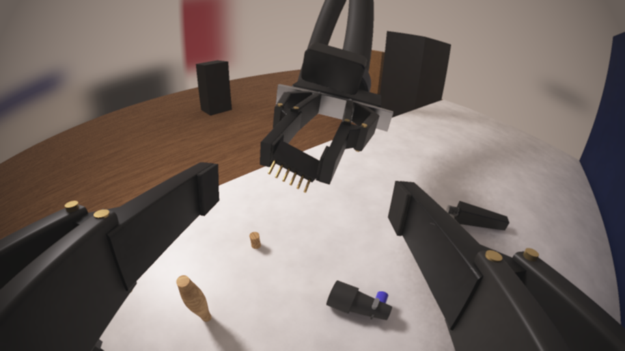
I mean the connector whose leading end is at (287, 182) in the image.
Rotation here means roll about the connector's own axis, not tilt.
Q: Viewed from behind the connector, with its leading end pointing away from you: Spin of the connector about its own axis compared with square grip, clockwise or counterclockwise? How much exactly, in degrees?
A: Counterclockwise, 20°

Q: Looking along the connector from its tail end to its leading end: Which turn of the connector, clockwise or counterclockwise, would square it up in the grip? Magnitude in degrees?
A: Clockwise, 20°

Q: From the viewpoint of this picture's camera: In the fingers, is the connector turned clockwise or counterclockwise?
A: Clockwise

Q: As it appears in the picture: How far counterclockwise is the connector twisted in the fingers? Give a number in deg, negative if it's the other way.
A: -20
